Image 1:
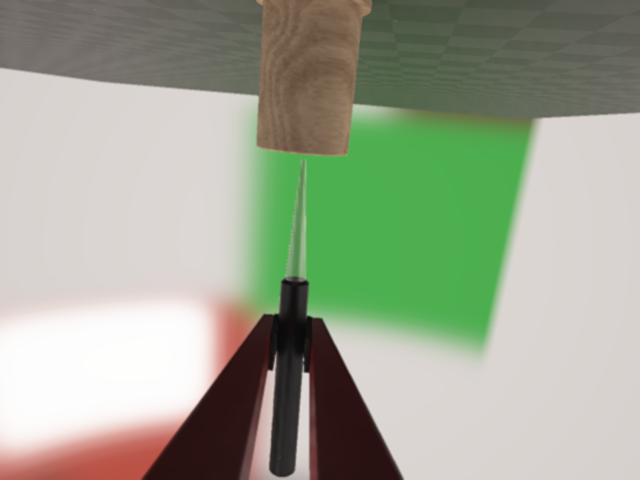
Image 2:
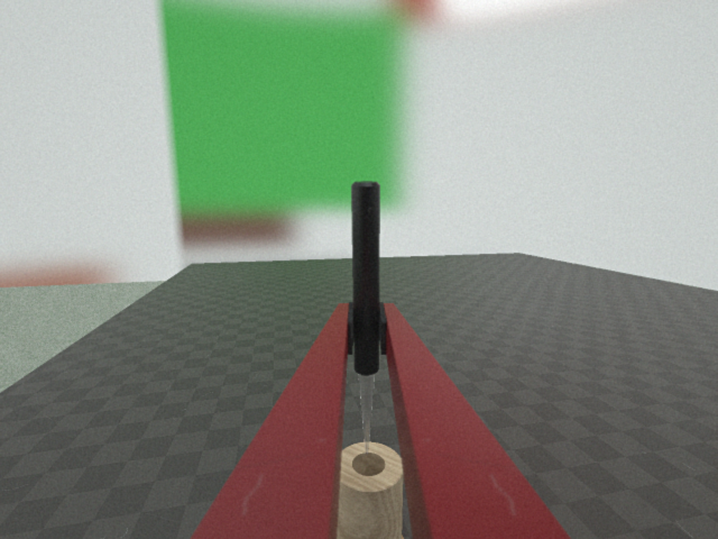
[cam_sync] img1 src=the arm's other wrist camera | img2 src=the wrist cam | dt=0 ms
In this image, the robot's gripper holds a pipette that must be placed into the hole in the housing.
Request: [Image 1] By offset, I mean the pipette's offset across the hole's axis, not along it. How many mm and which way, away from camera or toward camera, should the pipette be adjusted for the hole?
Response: 2.6 mm toward the camera.

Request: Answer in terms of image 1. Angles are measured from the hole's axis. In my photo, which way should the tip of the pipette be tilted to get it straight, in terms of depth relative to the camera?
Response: Toward the camera

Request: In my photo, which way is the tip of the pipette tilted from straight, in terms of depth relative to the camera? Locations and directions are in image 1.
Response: Away from the camera
